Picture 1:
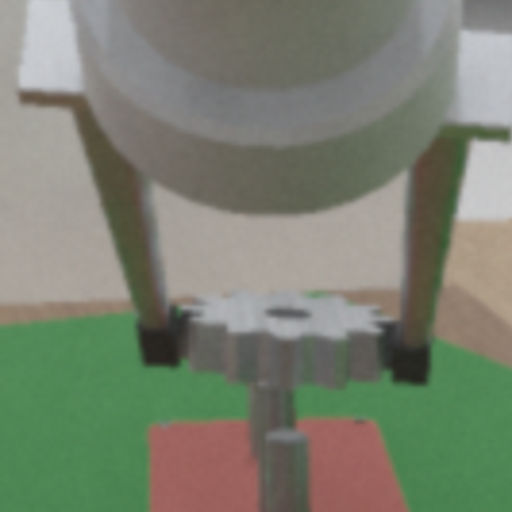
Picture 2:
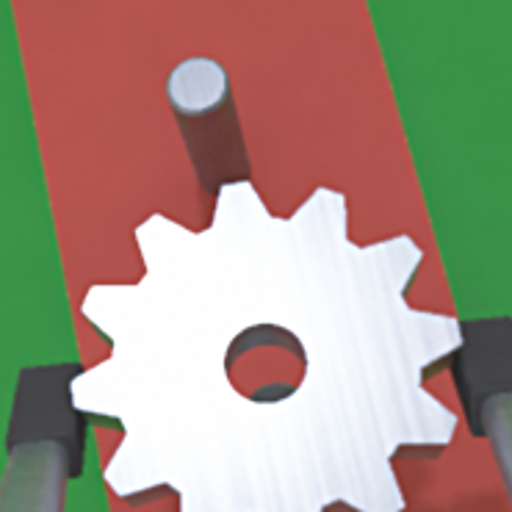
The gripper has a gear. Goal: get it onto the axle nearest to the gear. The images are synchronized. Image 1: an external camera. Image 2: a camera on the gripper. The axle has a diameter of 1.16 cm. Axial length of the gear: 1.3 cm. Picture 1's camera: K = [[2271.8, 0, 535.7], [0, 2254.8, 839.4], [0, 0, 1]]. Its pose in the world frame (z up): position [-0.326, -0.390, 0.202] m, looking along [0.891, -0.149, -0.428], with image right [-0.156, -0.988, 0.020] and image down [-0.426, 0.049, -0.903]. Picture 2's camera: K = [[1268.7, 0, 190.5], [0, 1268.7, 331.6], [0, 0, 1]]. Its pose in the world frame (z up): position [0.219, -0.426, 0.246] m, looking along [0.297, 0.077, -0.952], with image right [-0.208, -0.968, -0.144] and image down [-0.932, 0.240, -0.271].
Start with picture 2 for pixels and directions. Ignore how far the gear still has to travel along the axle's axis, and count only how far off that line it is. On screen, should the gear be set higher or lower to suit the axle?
lower
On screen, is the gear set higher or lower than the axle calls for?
higher
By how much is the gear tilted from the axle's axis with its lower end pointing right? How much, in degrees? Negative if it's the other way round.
-3
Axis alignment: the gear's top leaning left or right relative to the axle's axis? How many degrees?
3° right
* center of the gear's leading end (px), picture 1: (286, 363)
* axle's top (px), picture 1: (287, 434)
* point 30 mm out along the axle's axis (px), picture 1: (283, 322)
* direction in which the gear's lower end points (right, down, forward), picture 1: [-0.08, 0.90, 0.43]
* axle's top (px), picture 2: (276, 415)
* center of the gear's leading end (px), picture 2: (267, 384)
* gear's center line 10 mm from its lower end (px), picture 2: (265, 368)
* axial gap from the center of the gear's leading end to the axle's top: 18.9 mm
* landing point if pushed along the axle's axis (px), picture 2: (277, 411)
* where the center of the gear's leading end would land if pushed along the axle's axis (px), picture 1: (288, 433)
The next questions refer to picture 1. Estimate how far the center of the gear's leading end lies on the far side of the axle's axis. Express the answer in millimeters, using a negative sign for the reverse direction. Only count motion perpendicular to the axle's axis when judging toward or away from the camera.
0.7
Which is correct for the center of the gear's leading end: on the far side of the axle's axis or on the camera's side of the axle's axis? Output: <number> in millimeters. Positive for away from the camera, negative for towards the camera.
0.7
